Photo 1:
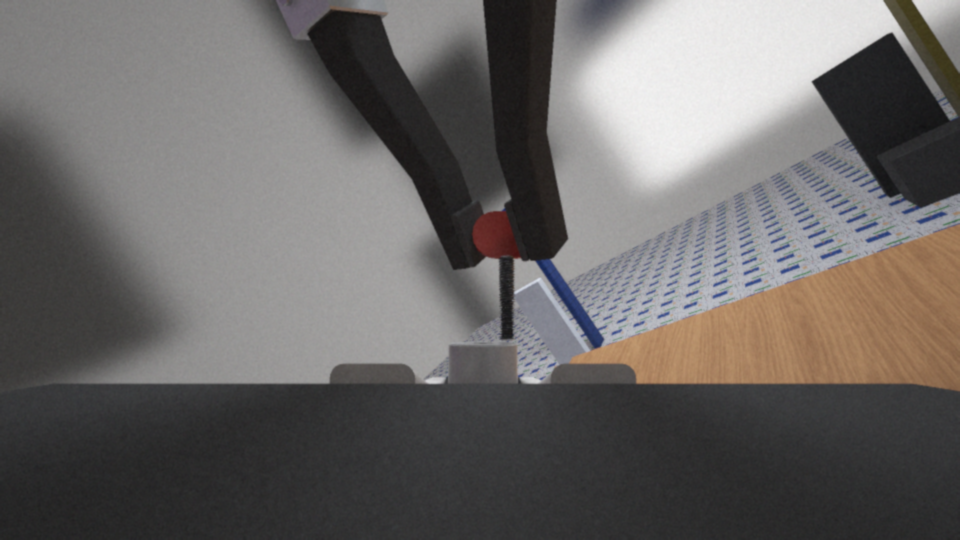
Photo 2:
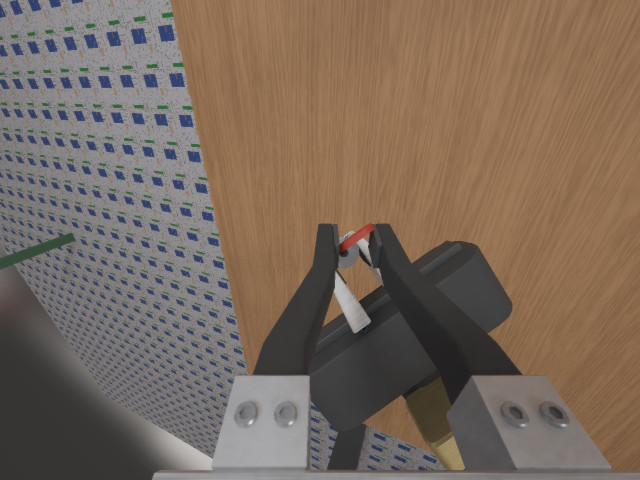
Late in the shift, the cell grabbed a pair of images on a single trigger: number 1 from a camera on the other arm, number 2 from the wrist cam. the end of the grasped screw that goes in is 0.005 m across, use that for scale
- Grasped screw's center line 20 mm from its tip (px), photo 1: (506, 271)
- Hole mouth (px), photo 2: (343, 252)
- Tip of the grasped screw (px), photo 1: (507, 340)
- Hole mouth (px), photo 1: (482, 343)
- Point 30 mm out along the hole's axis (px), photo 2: (349, 256)
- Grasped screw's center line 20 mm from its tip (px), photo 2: (351, 237)
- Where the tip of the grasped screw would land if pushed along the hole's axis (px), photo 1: (507, 342)
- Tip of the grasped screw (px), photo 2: (347, 237)
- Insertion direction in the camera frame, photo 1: [0.00, 0.99, -0.14]
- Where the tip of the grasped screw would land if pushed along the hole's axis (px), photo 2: (347, 237)
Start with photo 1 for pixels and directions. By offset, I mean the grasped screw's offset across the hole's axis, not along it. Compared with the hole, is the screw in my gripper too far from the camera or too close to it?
It's too far from the camera.
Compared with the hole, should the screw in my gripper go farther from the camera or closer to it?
It should go closer to the camera.
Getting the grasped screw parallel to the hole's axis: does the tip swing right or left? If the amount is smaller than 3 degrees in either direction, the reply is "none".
none
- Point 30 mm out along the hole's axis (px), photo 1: (482, 235)
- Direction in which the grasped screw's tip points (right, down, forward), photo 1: [0.00, 0.99, -0.14]
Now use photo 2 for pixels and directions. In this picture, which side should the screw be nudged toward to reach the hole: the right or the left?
It should be nudged toward the left.
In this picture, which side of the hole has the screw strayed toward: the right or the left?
It has strayed toward the right.
